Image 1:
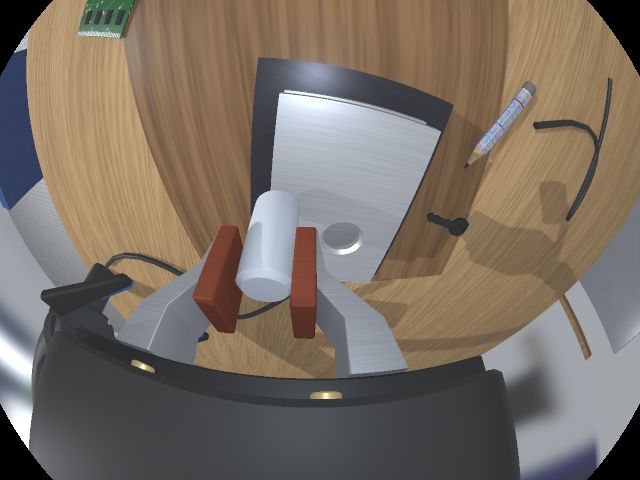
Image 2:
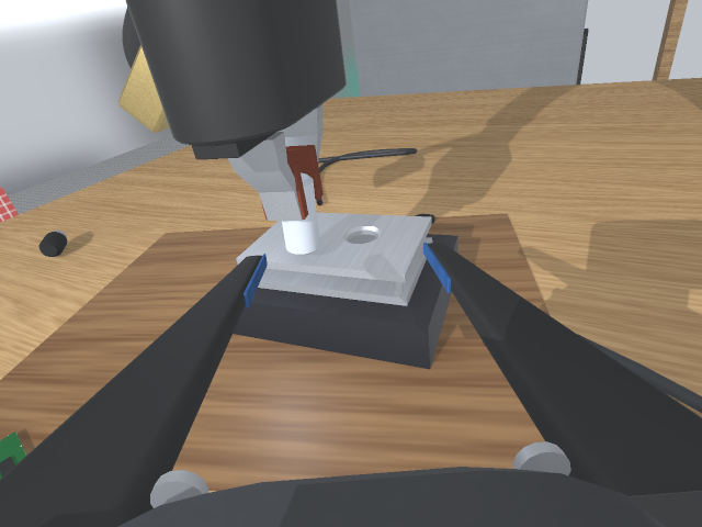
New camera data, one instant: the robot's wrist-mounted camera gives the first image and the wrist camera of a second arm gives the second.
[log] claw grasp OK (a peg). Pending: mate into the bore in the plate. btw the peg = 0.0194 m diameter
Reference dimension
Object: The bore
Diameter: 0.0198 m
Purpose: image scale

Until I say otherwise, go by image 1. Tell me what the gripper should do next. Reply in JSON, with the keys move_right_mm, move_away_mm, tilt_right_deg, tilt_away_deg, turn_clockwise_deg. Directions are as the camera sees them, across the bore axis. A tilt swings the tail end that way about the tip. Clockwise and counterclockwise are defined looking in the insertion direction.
{"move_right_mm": 31.4, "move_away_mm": 27.1, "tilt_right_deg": -1, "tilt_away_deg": -4, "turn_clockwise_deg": 0}
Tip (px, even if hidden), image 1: (277, 205)
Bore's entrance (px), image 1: (342, 239)
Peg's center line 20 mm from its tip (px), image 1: (272, 239)
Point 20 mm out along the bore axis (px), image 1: (345, 267)
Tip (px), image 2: (303, 248)
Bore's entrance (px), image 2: (362, 234)
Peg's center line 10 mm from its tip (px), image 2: (301, 233)
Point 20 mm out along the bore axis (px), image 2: (358, 205)
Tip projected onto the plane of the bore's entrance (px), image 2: (306, 260)
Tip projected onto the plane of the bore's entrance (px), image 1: (280, 196)
